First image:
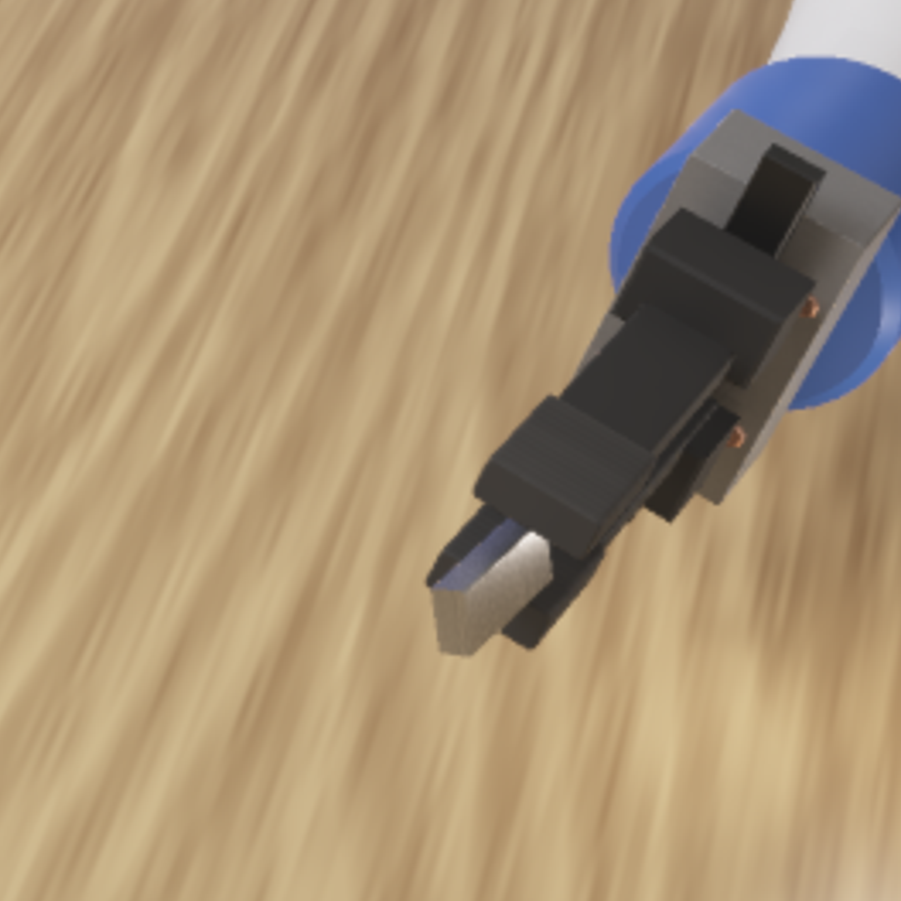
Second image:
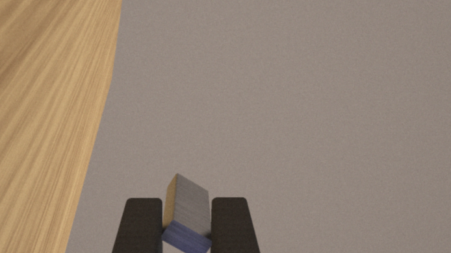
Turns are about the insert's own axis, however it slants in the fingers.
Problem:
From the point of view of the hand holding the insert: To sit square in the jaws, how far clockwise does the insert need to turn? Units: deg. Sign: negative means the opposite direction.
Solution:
-32

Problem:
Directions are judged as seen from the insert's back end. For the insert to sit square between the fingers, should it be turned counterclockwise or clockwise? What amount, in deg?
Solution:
Counterclockwise, 32°
